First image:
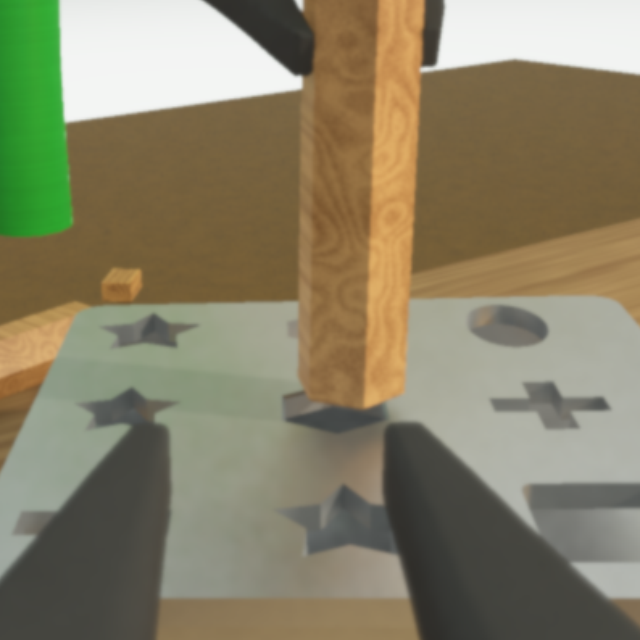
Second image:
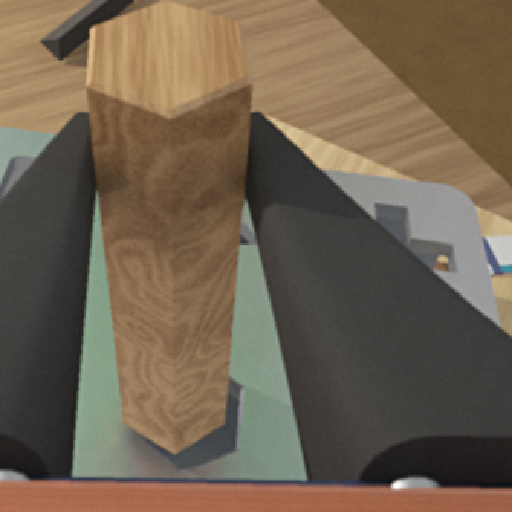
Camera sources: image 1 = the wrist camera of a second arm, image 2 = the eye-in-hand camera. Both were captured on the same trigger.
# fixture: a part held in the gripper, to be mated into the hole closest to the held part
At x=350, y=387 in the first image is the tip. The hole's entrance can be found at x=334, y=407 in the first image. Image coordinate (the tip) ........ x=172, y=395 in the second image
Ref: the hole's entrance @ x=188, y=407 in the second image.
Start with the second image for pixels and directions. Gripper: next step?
Twist the part 10.4 degrees clockwise, as seen from its tail end. Move the part 4.6 mm right. Then push it straight in.
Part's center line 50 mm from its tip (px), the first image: x=355, y=222
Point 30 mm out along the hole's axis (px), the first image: x=333, y=311
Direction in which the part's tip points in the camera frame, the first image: [0.03, 0.93, 0.36]
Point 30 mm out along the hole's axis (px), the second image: x=191, y=355
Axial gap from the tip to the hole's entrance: 6.1 mm
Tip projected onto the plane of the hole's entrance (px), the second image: x=172, y=405
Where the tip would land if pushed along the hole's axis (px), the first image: x=349, y=406
